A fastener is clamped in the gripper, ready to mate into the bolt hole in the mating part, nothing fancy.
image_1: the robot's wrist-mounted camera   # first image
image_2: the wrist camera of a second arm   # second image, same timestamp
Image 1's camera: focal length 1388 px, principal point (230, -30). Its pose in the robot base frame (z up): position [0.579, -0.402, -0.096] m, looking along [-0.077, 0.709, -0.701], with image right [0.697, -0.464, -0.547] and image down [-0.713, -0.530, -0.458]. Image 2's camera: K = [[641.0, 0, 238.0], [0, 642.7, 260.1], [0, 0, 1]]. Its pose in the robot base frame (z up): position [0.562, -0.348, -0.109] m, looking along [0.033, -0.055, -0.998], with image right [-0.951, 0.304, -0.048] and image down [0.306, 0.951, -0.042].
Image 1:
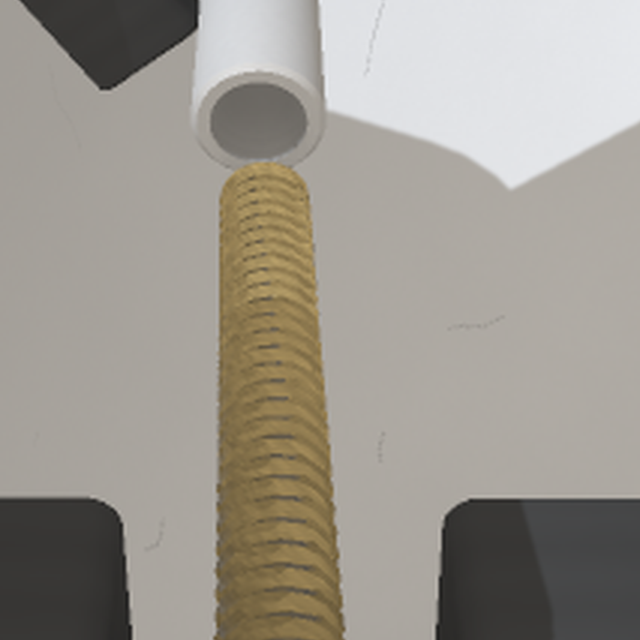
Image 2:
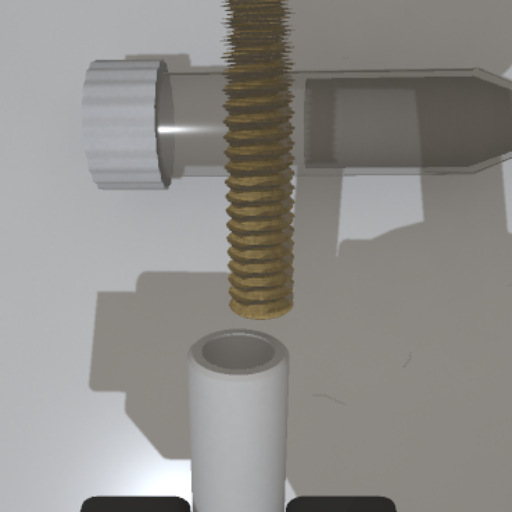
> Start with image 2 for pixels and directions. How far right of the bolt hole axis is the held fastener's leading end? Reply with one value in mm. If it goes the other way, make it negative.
2.0

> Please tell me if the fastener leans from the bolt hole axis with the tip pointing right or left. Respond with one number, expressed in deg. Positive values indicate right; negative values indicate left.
1

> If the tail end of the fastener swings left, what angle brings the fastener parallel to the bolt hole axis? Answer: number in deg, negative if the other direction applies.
-1

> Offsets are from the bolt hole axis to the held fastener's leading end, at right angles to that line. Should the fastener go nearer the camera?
Yes

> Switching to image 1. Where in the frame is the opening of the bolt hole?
(258, 123)

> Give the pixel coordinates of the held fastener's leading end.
(264, 195)

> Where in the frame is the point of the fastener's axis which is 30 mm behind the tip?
(278, 596)

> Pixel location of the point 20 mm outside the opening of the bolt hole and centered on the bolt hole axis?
(256, 343)

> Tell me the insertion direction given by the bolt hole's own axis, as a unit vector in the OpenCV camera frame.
[0.02, -0.49, 0.87]

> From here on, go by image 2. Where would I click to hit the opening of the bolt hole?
(238, 350)

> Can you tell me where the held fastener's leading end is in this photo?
(261, 306)

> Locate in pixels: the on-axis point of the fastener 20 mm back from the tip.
(258, 78)

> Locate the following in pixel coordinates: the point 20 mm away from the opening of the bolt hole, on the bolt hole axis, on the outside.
(238, 118)

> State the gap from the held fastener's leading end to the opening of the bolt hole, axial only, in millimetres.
2.6 mm

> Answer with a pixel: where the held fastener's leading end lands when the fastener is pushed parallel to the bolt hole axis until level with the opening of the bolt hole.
(261, 332)

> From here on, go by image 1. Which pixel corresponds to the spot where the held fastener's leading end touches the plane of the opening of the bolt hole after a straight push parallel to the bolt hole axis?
(264, 170)

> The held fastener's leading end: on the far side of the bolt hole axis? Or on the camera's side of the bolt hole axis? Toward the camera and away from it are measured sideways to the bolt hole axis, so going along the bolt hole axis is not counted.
Far side

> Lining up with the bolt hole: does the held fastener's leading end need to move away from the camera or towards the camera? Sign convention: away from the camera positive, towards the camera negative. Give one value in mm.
-3.9
